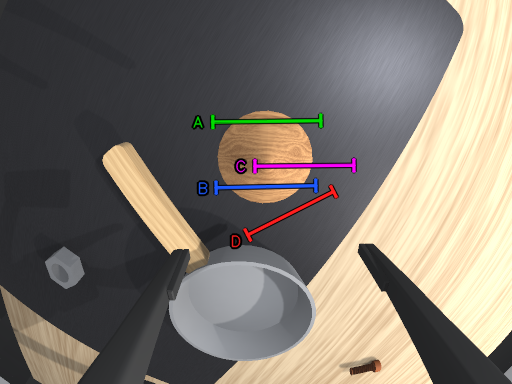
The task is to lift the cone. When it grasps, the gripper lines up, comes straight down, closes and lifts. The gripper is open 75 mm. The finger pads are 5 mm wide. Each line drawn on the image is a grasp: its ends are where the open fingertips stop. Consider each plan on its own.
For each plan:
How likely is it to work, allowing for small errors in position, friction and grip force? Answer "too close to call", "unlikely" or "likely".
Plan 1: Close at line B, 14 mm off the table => unlikely
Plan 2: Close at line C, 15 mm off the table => unlikely
